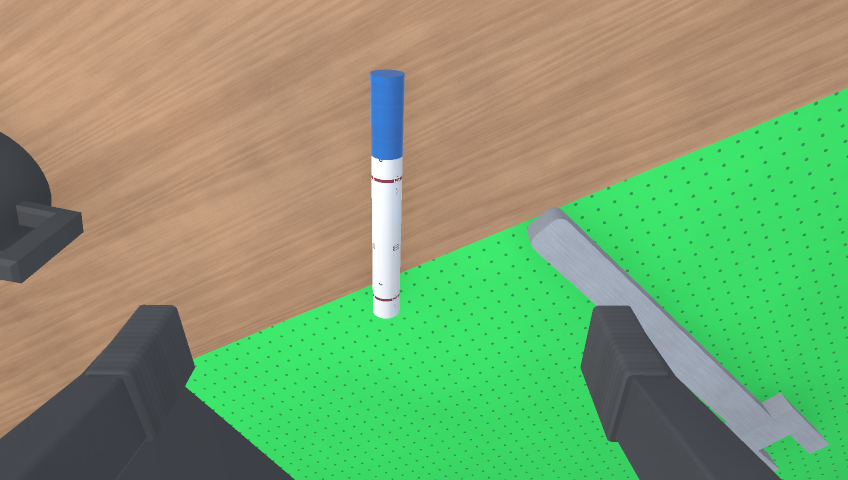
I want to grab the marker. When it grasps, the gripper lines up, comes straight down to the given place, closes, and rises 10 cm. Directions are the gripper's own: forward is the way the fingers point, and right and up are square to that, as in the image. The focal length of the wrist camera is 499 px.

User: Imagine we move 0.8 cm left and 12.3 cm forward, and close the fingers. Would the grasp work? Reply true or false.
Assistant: false
